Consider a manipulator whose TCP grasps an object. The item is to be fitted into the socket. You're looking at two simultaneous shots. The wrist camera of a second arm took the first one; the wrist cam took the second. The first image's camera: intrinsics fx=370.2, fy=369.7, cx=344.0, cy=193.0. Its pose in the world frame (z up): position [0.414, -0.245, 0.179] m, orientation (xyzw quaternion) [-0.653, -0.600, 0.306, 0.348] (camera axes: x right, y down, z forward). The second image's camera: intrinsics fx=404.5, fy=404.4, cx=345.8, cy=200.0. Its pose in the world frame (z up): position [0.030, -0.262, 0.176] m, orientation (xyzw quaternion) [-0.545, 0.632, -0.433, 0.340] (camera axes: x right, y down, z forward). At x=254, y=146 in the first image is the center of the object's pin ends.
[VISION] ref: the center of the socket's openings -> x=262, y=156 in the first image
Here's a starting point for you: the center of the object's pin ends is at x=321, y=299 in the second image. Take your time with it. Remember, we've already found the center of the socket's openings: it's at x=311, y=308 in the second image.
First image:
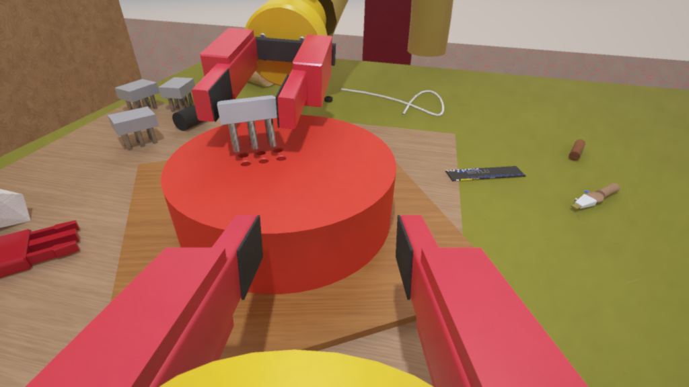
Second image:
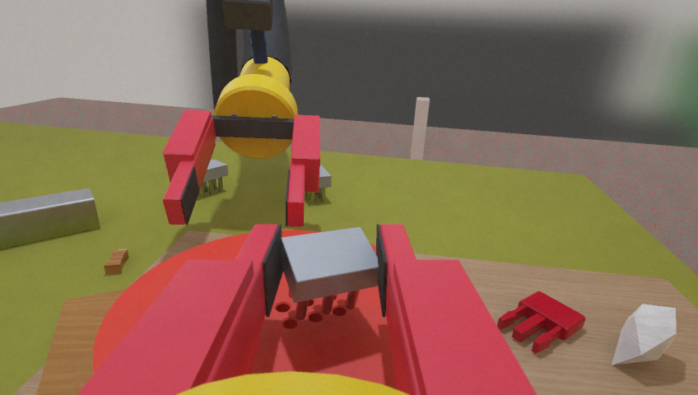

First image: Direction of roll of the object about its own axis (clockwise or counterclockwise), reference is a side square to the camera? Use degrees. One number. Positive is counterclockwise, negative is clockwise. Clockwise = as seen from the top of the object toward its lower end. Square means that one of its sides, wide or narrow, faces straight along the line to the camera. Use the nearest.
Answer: 3
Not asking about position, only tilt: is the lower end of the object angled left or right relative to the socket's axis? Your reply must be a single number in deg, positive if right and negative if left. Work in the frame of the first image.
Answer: 2
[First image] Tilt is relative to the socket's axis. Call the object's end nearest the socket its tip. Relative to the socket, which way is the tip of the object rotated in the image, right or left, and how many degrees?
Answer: Right, 2 degrees
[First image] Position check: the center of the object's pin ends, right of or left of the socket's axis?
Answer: Left
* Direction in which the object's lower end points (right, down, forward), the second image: [-0.17, 0.78, 0.60]
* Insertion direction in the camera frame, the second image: [-0.04, 0.92, 0.39]
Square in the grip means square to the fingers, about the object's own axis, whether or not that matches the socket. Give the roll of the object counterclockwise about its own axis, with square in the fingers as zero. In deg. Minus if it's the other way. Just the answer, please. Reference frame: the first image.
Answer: 21
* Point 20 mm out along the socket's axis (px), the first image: x=259, y=129
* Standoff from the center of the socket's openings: 0.0063 m
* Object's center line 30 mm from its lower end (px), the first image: x=247, y=102
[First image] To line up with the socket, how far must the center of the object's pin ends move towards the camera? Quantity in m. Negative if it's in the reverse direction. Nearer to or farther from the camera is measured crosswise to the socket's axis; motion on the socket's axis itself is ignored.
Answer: 0.0030
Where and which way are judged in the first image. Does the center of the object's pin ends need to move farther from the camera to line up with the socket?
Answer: No
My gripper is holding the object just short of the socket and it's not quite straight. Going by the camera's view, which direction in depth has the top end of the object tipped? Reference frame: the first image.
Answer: Away from the camera
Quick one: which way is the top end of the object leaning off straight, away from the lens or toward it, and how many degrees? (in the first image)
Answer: Away from the lens, 16°
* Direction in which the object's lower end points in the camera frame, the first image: [0.09, 0.94, 0.34]
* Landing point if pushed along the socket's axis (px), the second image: x=321, y=310
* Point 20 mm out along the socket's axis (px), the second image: x=311, y=272
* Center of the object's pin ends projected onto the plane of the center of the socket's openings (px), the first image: x=255, y=155
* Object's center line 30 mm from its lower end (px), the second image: x=330, y=254
